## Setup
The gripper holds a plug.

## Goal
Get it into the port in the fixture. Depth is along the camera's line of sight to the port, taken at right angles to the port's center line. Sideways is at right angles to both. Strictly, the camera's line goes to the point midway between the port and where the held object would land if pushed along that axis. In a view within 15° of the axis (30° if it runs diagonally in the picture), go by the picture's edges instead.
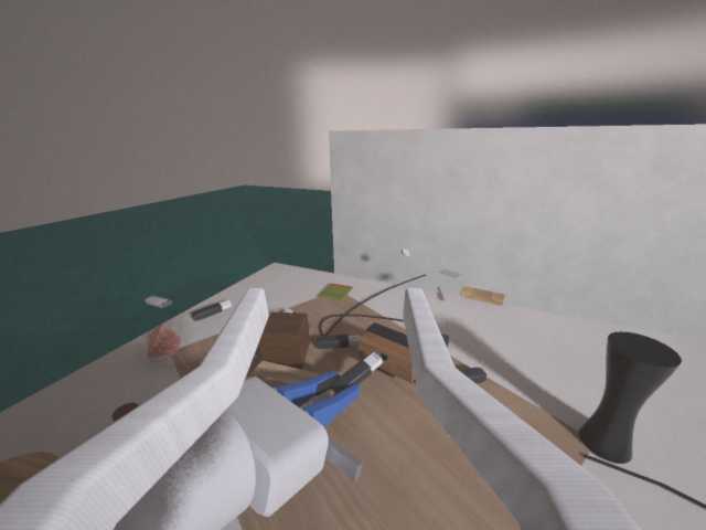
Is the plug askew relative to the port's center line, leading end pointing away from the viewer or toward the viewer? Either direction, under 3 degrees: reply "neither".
Toward
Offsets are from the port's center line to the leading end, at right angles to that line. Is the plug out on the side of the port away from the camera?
No
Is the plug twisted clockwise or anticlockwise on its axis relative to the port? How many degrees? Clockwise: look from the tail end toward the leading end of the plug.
Unclear from this view: somewhere between 12 degrees clockwise and 23 degrees anticlockwise. A closer look or another angle would help.
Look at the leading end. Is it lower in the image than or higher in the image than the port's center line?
Higher
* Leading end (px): (378, 357)
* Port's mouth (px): (382, 356)
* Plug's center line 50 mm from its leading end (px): (339, 388)
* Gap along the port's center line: 8 mm
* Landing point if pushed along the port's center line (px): (382, 353)
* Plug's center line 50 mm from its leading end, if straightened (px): (347, 387)
